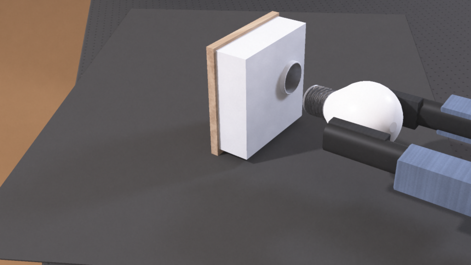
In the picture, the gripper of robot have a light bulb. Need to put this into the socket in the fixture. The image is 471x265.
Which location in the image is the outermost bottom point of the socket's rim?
(288, 93)
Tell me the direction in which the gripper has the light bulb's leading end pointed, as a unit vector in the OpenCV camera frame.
[-0.57, -0.28, 0.77]
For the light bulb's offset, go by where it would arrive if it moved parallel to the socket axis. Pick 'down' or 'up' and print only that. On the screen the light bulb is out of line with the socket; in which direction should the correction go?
up
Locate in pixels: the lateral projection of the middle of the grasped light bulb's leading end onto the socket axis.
(325, 87)
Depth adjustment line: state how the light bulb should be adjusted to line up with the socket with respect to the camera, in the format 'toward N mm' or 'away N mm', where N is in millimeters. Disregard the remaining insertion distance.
away 15.0 mm
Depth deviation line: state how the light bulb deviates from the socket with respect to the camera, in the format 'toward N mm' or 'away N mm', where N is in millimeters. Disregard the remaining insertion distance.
toward 15.0 mm
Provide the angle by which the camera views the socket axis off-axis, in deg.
63°
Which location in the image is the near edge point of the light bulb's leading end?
(303, 96)
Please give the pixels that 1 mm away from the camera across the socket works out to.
0.5
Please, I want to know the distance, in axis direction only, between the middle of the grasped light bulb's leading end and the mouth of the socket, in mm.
31.5 mm
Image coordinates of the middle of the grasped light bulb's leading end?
(313, 99)
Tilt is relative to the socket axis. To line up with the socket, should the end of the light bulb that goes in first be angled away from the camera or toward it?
toward
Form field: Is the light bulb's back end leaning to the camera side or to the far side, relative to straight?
The back end leans 20° to the camera side.
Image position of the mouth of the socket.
(293, 78)
